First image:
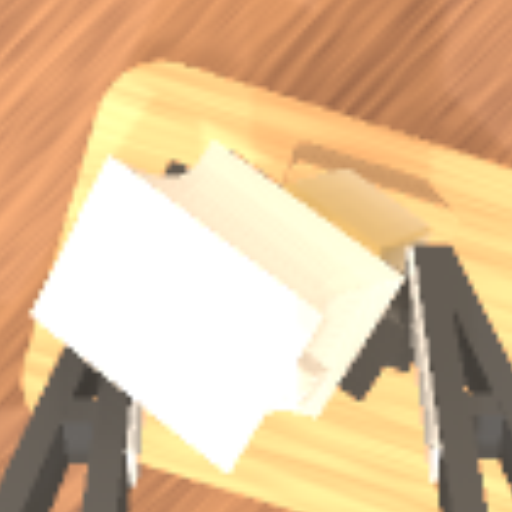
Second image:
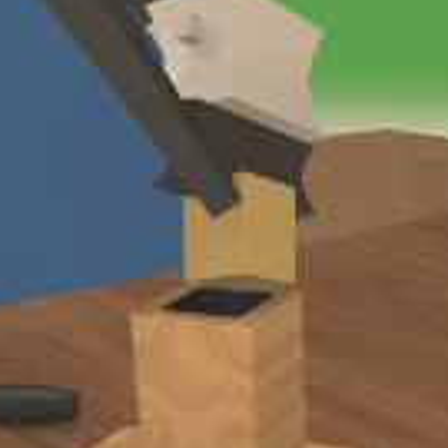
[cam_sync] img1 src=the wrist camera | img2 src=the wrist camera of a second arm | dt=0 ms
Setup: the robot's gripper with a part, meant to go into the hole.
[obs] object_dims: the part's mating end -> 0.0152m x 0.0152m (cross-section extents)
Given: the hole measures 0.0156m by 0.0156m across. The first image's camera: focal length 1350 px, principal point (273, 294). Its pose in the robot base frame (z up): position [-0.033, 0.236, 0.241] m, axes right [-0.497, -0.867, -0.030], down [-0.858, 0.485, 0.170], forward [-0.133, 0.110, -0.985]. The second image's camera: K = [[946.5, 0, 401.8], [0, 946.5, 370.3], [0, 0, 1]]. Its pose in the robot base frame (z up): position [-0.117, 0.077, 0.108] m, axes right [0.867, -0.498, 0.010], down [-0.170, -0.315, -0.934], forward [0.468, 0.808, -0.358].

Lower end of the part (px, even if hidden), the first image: (363, 241)
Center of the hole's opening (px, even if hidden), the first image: (350, 271)
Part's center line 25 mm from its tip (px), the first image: (282, 272)
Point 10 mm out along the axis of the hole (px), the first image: (352, 282)
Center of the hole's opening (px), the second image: (218, 301)
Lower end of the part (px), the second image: (241, 282)
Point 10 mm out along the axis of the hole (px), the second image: (215, 250)
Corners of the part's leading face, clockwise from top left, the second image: (185, 281), (245, 273), (295, 283), (237, 290)
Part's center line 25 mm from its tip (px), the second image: (239, 152)
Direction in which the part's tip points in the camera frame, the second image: [0.02, 1.00, -0.07]
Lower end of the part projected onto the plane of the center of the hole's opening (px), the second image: (242, 303)
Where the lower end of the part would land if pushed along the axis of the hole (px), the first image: (362, 237)
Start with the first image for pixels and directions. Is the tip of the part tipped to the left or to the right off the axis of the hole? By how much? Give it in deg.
Right, 24.8°
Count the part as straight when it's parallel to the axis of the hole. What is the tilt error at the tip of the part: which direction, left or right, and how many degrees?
Right, 24.8°
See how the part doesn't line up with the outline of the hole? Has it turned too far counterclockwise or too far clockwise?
clockwise
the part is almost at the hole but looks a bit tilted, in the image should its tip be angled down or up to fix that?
its tip should be angled down.
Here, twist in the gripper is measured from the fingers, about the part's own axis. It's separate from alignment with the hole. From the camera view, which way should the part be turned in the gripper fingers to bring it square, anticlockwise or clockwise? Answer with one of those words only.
anticlockwise
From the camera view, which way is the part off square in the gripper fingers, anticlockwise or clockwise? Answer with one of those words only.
clockwise
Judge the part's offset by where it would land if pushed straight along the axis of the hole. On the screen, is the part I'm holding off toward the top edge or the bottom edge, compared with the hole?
top
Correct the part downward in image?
Yes
